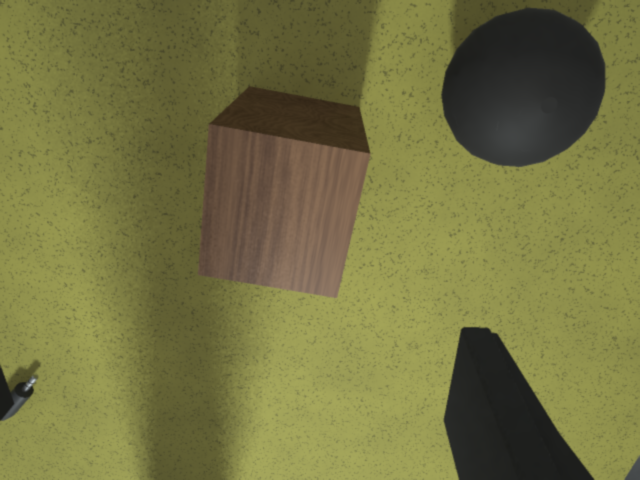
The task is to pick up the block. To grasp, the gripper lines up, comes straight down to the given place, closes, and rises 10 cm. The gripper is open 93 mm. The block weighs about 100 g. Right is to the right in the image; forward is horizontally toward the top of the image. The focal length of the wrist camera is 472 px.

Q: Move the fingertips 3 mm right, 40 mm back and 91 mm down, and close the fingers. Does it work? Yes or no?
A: No

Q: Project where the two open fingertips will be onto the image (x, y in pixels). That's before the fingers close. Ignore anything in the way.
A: [174, 286] and [397, 294]
